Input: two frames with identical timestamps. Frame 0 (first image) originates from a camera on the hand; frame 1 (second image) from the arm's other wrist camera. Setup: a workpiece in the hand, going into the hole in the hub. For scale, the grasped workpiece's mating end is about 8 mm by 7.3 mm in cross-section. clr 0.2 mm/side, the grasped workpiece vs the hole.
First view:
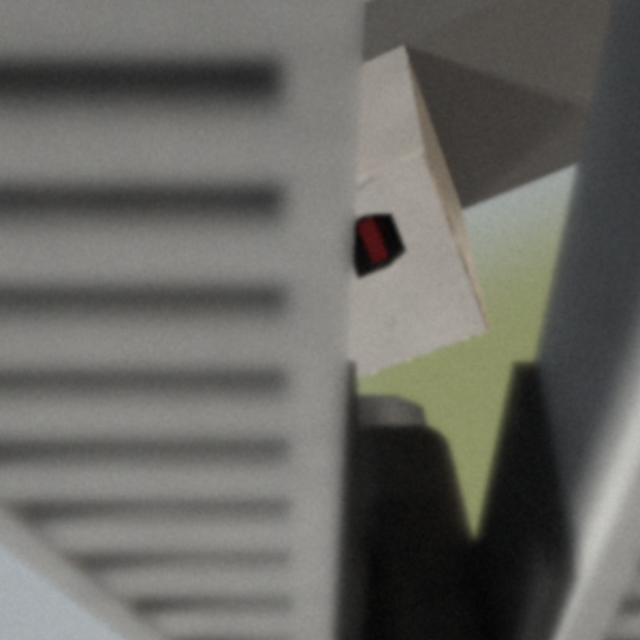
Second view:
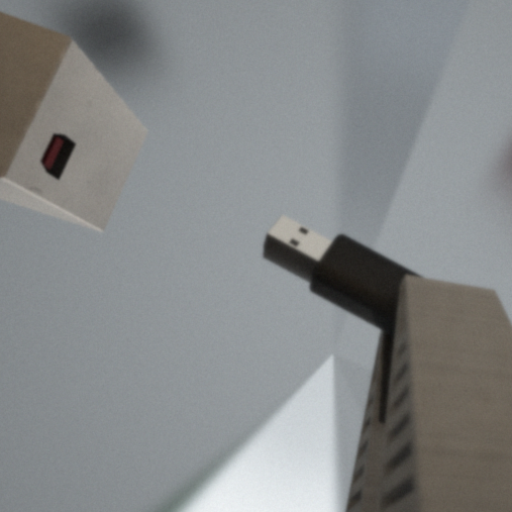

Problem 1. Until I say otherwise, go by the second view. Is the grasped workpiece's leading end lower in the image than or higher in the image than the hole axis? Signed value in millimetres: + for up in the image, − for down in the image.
-1.2
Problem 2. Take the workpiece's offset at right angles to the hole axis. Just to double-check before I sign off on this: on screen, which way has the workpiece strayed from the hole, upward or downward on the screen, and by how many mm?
Downward, 1.2 mm
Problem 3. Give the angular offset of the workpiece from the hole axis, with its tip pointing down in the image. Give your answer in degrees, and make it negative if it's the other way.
-10
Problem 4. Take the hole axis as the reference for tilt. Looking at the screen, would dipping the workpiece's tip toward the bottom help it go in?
Yes
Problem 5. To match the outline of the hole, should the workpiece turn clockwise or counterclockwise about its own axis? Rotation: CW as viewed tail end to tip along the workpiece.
counterclockwise
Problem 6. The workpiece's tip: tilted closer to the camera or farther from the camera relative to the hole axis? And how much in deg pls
farther, 7°
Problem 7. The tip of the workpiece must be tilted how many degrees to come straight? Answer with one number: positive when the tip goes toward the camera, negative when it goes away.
+7°
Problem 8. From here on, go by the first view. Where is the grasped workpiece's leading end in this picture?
[387, 429]
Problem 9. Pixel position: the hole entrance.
[372, 243]
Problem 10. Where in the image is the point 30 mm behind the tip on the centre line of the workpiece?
[409, 580]
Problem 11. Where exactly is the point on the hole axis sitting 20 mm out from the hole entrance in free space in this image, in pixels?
[380, 318]
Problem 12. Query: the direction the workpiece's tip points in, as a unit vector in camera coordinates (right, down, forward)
[0.01, -0.54, 0.84]
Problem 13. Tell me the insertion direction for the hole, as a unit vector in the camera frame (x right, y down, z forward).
[0.00, -0.70, 0.72]
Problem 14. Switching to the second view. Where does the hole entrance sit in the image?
[57, 154]
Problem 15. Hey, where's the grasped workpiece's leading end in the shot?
[273, 233]
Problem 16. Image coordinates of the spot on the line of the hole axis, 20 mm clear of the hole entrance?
[157, 188]
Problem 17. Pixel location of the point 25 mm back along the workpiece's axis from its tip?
[380, 291]
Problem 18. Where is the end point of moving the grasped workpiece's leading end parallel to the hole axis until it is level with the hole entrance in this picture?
[55, 160]
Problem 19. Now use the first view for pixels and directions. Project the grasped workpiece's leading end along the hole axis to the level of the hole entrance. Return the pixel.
[369, 235]
